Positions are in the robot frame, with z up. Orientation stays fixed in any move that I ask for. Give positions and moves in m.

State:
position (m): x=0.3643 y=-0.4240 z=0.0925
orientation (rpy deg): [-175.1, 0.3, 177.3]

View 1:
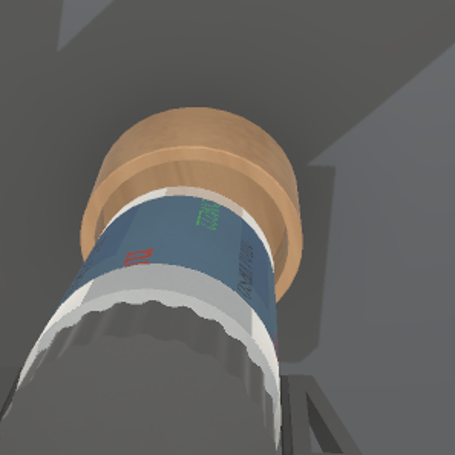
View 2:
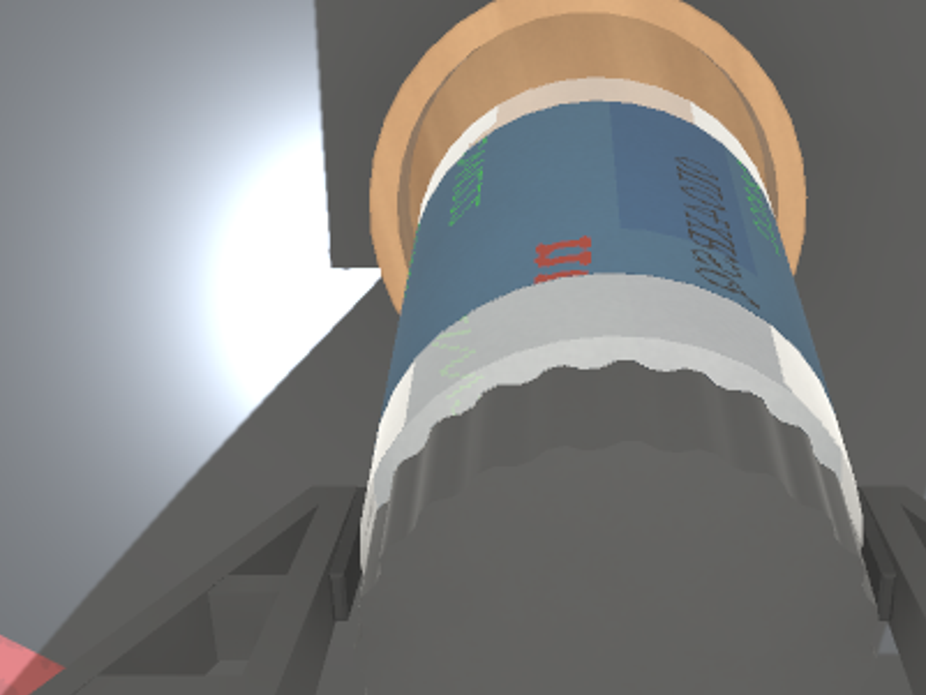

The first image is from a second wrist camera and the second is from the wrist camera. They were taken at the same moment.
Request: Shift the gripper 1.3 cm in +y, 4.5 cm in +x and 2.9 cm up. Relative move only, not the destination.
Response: x=0.0450 y=0.0130 z=0.0290
